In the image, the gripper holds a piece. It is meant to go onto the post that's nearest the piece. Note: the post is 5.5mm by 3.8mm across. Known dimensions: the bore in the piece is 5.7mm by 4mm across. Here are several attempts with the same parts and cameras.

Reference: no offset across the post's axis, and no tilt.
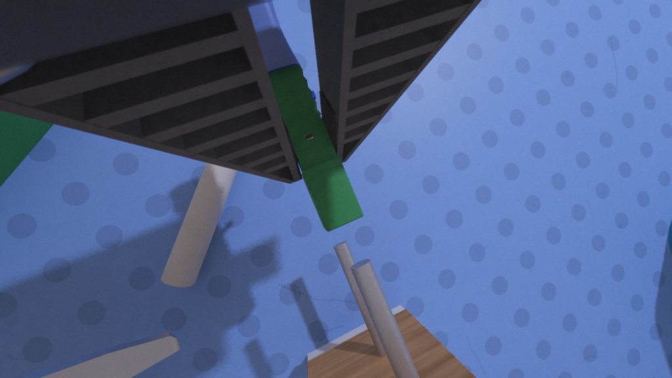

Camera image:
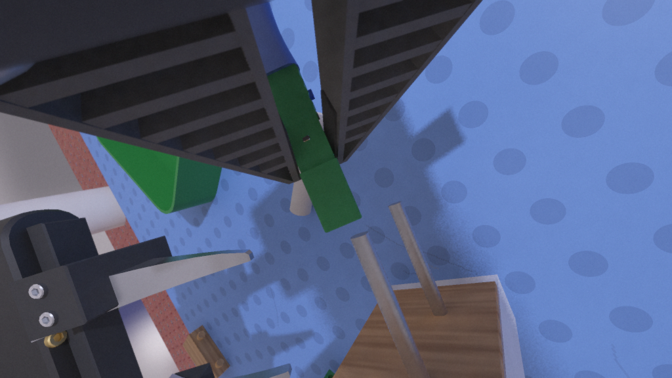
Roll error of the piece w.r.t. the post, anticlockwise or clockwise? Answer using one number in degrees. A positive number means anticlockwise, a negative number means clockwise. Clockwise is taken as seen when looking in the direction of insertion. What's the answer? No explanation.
31
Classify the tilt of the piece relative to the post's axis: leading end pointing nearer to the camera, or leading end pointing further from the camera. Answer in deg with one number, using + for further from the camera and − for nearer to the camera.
1
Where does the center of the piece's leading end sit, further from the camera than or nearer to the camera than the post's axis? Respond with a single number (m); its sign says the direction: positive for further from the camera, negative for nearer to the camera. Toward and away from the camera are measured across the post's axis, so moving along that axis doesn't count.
-0.0035
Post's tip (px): x=359, y=235

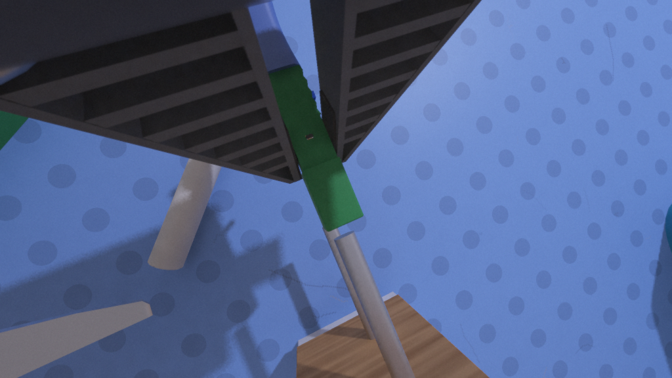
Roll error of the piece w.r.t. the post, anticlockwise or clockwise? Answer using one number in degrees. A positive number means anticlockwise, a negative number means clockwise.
1
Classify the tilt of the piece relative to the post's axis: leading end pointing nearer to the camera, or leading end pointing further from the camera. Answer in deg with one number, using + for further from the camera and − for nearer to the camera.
0
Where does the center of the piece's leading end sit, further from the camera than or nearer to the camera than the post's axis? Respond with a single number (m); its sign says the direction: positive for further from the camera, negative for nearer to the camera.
0.0014
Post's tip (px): x=344, y=235
